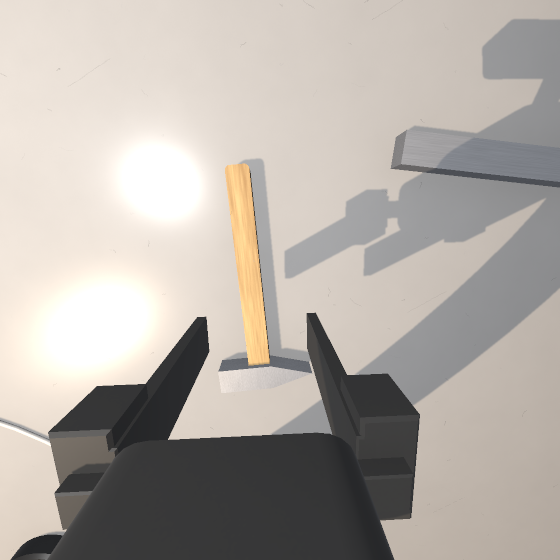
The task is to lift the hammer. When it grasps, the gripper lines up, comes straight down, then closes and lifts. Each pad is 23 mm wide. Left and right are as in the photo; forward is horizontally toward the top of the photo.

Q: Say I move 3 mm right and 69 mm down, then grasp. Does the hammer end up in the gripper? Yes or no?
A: Yes
